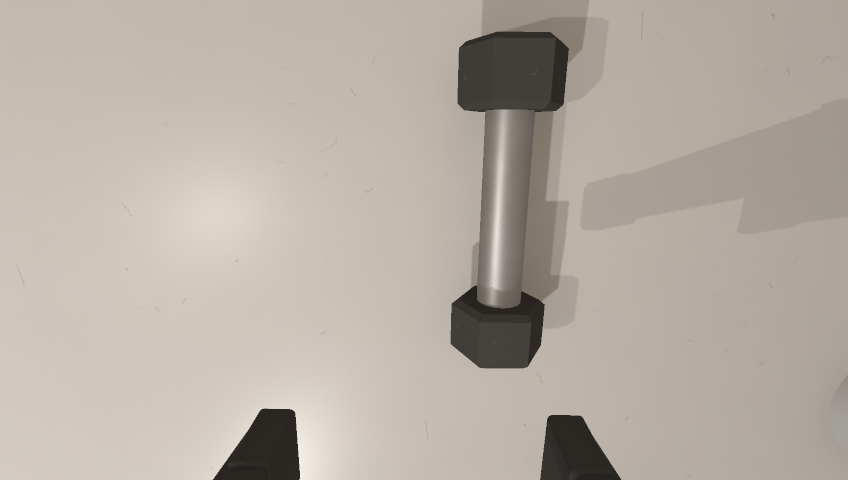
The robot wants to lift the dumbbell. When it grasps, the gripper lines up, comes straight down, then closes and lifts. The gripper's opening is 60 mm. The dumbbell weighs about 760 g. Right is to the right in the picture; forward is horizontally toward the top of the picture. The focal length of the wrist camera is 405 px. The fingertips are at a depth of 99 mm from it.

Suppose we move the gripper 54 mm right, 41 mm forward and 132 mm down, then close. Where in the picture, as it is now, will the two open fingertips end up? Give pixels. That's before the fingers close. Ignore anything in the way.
(469, 195) and (581, 197)

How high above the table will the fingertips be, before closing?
17 mm

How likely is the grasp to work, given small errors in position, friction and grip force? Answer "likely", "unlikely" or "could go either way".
likely

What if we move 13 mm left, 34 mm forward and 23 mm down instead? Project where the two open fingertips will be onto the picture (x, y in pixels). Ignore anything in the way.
(267, 282) and (481, 286)
